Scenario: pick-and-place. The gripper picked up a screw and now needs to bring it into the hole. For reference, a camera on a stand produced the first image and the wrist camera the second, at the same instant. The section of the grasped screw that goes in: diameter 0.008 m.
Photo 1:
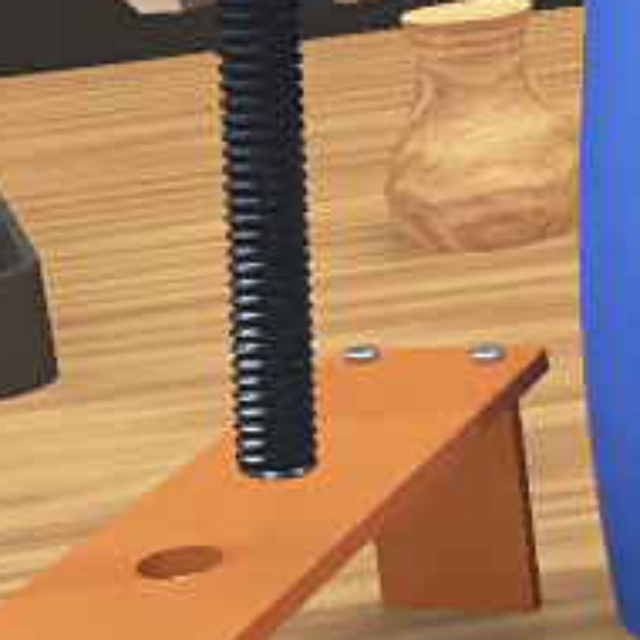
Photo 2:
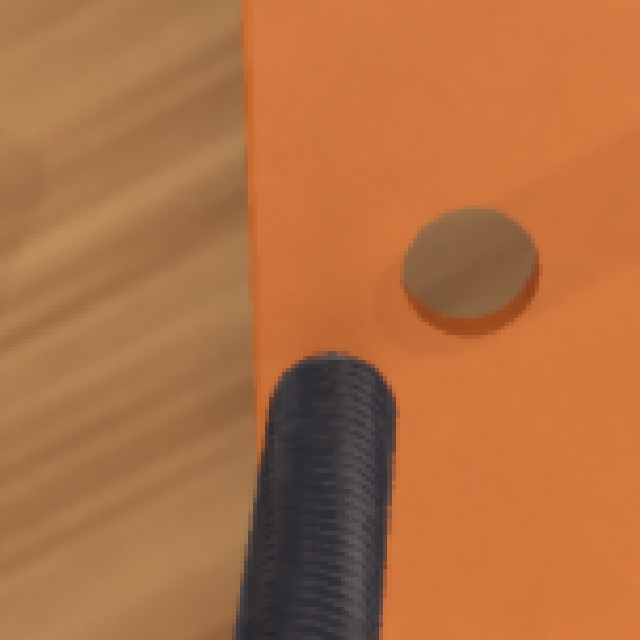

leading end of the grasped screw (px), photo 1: (277, 466)
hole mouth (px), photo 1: (180, 562)
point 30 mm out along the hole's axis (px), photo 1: (131, 260)
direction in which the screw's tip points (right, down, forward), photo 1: [0.00, 0.95, 0.32]
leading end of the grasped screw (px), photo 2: (333, 408)
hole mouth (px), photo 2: (471, 272)
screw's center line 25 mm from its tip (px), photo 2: (311, 597)
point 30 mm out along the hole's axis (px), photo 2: (520, 479)
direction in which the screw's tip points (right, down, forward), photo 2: [0.05, -0.53, 0.85]
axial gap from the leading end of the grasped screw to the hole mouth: 8.0 mm
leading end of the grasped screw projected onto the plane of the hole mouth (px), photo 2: (325, 356)
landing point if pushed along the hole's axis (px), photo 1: (288, 544)
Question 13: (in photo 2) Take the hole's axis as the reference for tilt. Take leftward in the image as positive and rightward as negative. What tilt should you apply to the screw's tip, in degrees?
6°
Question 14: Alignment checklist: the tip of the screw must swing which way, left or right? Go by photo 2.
left
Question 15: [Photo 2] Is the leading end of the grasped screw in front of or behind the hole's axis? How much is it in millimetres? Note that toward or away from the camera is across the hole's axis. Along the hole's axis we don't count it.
behind, 3.6 mm
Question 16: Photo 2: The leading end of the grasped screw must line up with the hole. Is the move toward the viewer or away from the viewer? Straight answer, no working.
toward
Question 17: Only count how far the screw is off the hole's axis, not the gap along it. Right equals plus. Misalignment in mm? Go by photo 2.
-9.8 mm
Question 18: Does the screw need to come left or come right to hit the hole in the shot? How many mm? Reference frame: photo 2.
Right, 9.8 mm
